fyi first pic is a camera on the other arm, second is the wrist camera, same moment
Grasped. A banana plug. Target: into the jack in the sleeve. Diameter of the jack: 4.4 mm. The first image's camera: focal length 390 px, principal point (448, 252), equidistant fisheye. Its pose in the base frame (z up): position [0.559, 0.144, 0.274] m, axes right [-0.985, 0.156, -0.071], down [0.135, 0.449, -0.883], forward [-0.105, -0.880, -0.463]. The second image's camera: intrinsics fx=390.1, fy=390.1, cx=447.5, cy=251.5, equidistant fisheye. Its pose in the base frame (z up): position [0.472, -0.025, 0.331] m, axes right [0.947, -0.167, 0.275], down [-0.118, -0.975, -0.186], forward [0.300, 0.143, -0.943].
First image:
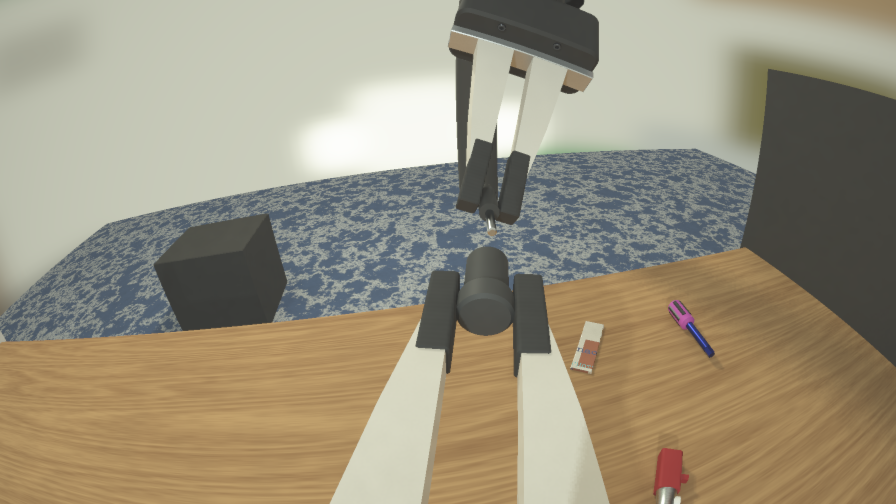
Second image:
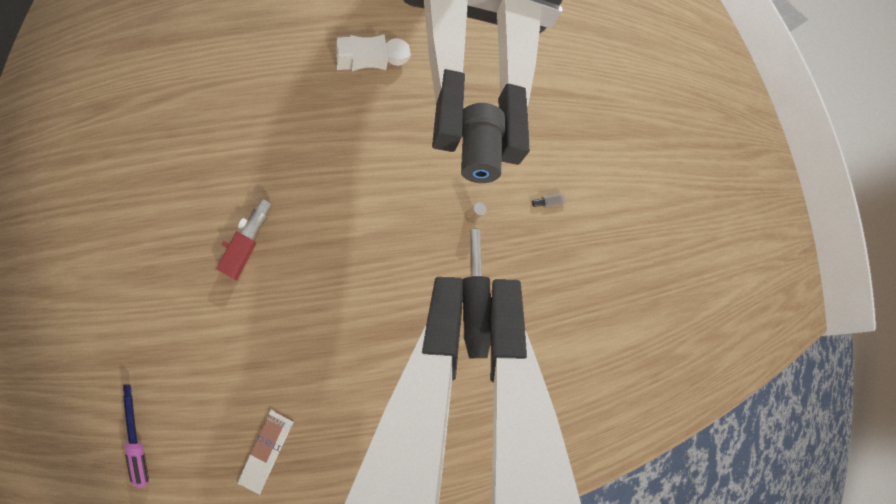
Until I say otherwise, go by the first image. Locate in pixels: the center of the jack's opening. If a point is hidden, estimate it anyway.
(487, 263)

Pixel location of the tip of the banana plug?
(492, 232)

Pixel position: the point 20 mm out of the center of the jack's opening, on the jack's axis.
(488, 234)

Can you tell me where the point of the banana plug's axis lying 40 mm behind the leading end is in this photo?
(486, 192)

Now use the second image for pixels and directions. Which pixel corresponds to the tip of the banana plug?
(474, 229)

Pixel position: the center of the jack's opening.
(481, 174)

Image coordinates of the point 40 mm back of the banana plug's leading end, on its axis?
(477, 343)

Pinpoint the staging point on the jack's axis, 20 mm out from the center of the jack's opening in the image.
(479, 222)

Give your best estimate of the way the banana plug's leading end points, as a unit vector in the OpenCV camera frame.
[-0.01, -0.96, 0.28]

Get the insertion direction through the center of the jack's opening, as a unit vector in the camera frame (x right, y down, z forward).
[0.06, -0.94, 0.32]

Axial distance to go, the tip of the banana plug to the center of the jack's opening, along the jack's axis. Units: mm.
23 mm

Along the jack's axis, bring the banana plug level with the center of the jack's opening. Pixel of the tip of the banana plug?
(476, 174)

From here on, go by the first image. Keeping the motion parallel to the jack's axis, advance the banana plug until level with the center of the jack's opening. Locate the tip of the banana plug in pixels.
(491, 264)

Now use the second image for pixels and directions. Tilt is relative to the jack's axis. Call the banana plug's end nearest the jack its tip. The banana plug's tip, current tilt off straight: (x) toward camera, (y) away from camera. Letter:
x

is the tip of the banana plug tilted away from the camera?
no

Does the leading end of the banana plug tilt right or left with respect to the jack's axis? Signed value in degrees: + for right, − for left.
-4

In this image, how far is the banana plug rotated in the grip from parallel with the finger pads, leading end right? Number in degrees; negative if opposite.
-4
